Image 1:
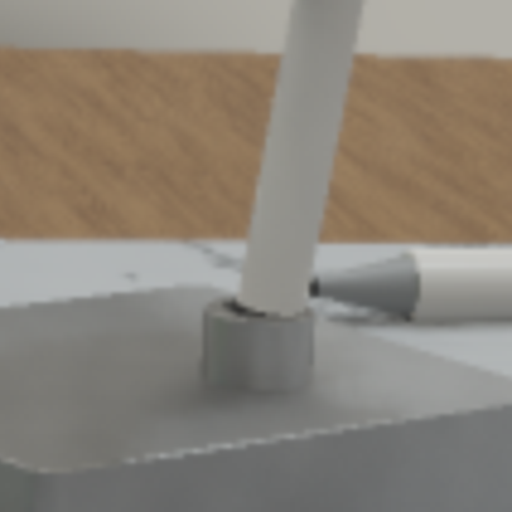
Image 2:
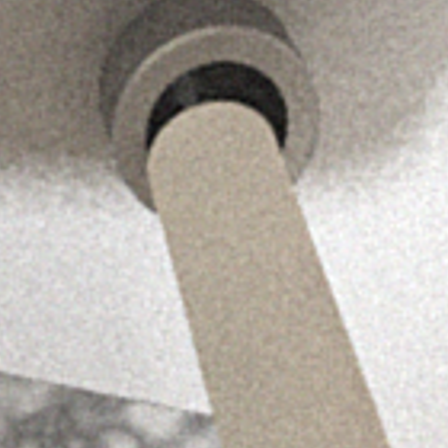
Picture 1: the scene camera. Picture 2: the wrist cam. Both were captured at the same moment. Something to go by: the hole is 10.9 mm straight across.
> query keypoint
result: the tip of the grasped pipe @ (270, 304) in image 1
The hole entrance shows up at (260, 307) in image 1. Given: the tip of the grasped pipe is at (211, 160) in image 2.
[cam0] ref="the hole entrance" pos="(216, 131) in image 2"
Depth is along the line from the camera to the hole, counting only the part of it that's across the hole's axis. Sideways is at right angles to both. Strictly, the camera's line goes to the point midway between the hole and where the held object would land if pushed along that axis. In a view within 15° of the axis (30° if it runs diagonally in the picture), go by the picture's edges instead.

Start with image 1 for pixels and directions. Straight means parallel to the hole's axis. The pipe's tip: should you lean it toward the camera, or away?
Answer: toward

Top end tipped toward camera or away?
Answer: toward

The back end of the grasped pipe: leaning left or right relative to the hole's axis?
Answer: right

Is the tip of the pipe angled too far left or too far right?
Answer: Too far left

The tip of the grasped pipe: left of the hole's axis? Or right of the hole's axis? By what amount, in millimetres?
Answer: 1.5 mm right

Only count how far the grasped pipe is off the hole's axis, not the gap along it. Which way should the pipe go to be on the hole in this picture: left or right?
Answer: left

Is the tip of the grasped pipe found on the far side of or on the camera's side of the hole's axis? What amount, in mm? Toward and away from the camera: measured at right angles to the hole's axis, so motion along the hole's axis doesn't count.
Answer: 1.4 mm to the camera's side

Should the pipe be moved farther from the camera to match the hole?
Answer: Yes
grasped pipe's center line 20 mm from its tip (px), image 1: (296, 167)
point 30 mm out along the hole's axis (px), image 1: (271, 96)
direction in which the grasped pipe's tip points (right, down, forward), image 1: [-0.18, 0.94, 0.29]
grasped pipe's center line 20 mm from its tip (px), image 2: (258, 305)
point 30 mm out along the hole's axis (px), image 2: (288, 299)
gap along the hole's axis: 0.8 mm
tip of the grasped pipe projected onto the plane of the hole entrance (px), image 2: (210, 156)
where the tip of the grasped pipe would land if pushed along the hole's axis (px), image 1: (270, 310)

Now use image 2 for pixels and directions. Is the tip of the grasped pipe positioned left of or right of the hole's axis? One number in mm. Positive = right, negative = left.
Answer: -1.2

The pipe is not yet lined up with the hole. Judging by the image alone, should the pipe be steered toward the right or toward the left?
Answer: Toward the right
